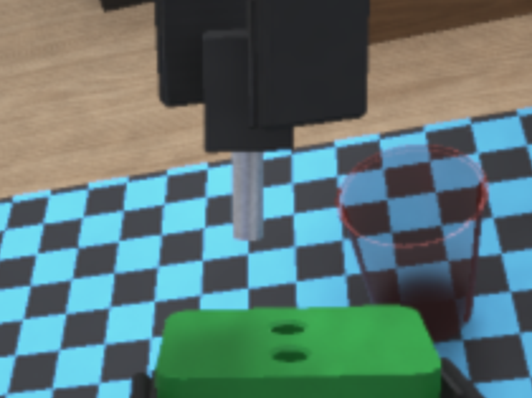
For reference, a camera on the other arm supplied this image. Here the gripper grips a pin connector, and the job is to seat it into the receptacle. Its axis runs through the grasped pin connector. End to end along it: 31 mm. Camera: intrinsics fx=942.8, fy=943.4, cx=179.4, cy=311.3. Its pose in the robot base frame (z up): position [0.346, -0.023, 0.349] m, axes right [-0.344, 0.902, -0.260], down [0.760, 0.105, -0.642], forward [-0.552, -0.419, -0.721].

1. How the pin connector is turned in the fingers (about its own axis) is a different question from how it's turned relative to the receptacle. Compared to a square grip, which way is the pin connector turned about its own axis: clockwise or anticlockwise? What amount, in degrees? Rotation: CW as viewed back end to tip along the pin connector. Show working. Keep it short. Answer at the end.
Across its tip, its midline runs from (233, 228) to (260, 227)
Square in the fingers, that would run from (235, 229) to (258, 226)
So it's rolled about 29° clockwise
Answer: clockwise, 29 degrees
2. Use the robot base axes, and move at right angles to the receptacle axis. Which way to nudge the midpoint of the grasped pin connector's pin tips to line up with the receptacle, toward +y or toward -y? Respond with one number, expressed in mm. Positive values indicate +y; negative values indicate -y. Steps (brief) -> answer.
Move to the right ≈ 6.6 mm, along [-0.31, 0.94, -0.18]
Move further from the camera ≈ 0.1 mm, along [-0.81, -0.35, -0.47]
y: 6.6 × 0.94 + 0.1 × -0.35 = 6.2 mm
Answer: 6.2
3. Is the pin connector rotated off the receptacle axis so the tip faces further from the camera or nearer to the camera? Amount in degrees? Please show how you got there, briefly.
If it were straight, the pin connector would be seen about 75° from end-on
It's seen about 76° from end-on
Its back end leans 76 - 75 = 1° further from the camera, so its tip points nearer to the camera
Answer: nearer, 1 degree
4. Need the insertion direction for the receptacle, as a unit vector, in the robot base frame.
[0.50, 0.00, -0.86]
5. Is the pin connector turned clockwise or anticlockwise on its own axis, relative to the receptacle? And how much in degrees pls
anticlockwise, 2 degrees
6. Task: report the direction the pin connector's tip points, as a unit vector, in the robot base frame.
[0.53, -0.01, -0.85]
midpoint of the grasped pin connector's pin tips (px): (247, 227)
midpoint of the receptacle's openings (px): (288, 339)
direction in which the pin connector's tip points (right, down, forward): [0.03, 0.95, 0.32]
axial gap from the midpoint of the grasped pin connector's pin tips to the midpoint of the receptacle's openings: 19.9 mm
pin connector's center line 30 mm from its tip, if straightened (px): (241, 37)
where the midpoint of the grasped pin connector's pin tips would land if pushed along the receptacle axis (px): (250, 340)
